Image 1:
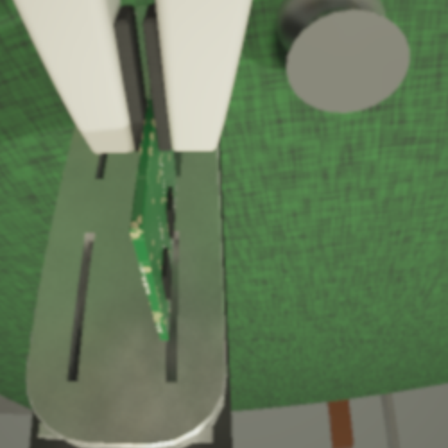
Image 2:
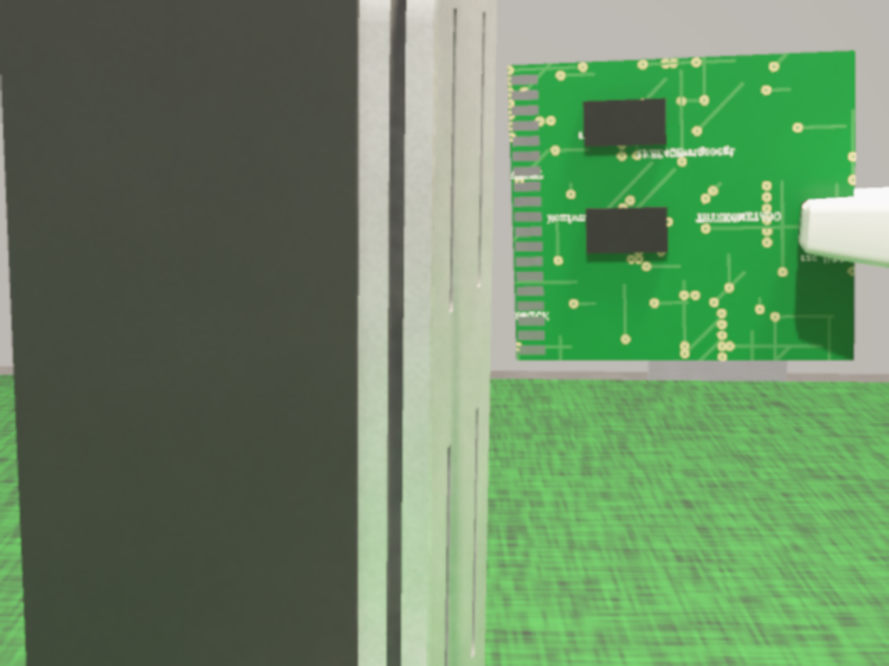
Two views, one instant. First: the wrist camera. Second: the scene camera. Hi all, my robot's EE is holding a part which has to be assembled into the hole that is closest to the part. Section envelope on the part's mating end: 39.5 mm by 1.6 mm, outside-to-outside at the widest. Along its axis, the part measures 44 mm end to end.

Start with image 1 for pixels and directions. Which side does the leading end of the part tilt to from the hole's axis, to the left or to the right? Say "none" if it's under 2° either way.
none

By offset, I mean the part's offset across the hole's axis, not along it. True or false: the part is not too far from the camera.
False

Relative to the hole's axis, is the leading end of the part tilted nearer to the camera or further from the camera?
Further

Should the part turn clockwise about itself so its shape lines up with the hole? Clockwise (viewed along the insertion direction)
No

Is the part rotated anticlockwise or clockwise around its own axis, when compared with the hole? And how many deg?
Clockwise, 2°
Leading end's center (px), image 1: (169, 258)
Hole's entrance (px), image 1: (172, 300)
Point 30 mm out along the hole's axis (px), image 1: (159, 227)
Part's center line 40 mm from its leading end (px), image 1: (152, 137)
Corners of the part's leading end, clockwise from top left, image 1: (170, 190), (176, 190), (168, 340), (161, 340)
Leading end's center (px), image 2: (512, 214)
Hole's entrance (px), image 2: (453, 162)
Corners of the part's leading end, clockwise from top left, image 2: (507, 65), (509, 66), (518, 358), (516, 360)
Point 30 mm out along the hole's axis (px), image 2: (679, 169)
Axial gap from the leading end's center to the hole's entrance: 8.1 mm
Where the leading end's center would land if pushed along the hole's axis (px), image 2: (452, 212)
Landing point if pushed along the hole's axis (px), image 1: (172, 276)
